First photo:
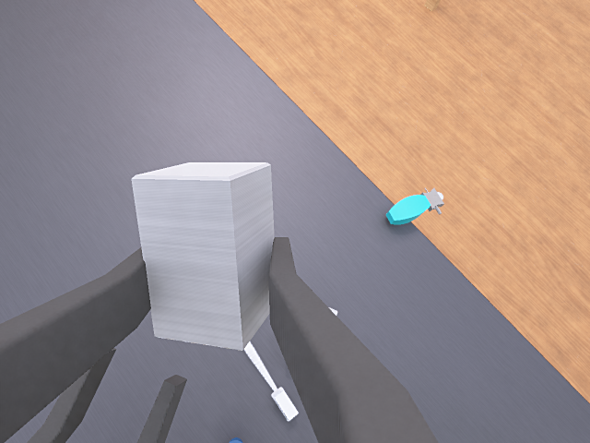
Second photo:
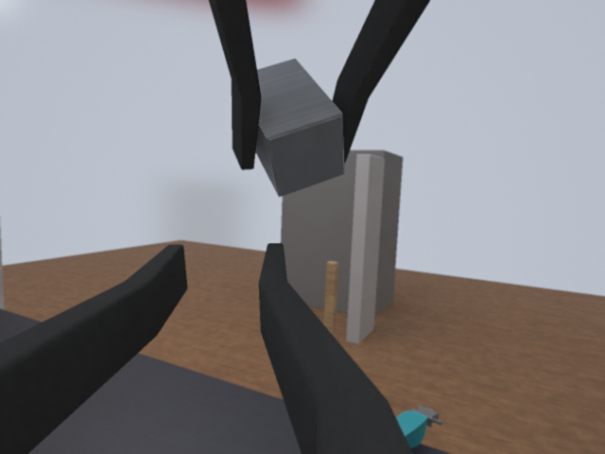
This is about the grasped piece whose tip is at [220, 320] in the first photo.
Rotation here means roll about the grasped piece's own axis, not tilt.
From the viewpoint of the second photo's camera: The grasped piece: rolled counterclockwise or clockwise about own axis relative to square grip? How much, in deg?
counterclockwise, 17.4°
